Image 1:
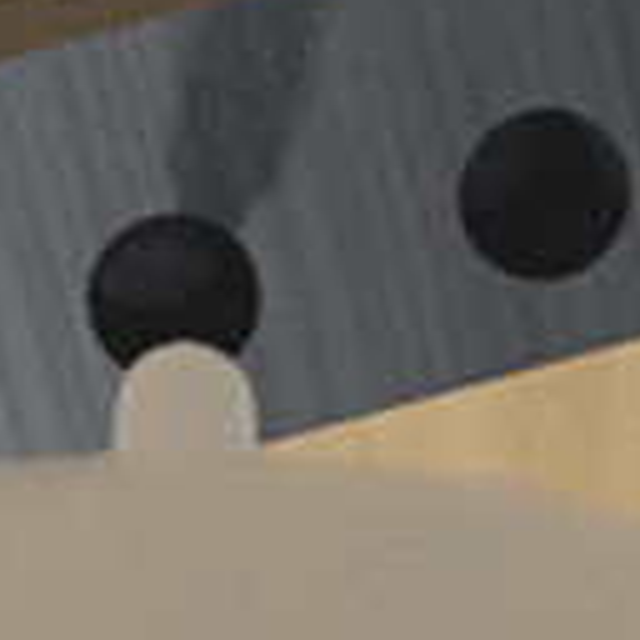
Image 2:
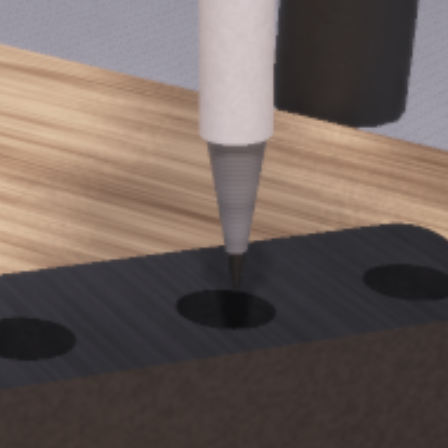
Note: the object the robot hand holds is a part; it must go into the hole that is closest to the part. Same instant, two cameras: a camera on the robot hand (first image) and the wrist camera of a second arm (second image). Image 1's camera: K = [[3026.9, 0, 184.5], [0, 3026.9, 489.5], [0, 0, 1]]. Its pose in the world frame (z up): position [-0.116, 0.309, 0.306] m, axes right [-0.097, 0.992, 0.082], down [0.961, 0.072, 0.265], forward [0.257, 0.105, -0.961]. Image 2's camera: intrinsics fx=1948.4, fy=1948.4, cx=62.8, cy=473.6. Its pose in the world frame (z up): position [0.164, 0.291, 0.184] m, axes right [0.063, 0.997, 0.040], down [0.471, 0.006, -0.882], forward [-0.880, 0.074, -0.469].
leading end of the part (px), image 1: (184, 343)
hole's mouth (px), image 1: (174, 299)
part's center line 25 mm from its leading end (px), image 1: (184, 425)
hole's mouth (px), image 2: (225, 309)
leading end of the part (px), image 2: (236, 287)
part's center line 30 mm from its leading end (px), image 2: (236, 61)
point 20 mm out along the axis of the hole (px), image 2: (238, 164)
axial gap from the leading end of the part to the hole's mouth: 4 mm
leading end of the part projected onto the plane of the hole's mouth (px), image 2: (233, 316)
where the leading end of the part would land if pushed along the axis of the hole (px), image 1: (180, 331)

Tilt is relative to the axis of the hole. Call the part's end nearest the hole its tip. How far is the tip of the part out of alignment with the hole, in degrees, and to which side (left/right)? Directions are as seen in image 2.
5 degrees, right

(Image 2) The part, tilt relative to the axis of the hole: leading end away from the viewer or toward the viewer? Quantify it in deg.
away, 1°

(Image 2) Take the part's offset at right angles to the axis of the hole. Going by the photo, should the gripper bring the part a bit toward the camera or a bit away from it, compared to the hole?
A bit away from the camera, 2 mm.

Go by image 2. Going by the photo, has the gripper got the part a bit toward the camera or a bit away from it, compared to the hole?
A bit toward the camera, 2 mm.
